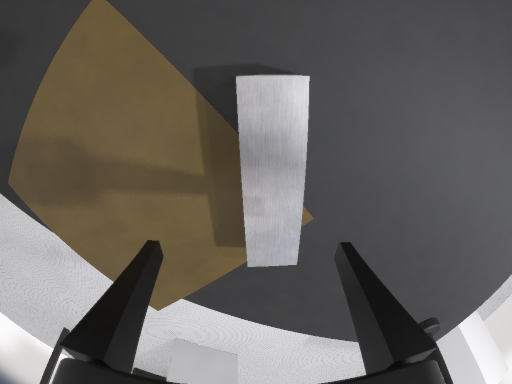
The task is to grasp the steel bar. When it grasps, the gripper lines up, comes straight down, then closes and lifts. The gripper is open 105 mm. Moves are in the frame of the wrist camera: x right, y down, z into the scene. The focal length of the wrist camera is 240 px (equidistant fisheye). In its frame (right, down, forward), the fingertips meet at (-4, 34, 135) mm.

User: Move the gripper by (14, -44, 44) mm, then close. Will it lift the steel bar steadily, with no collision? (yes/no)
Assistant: yes
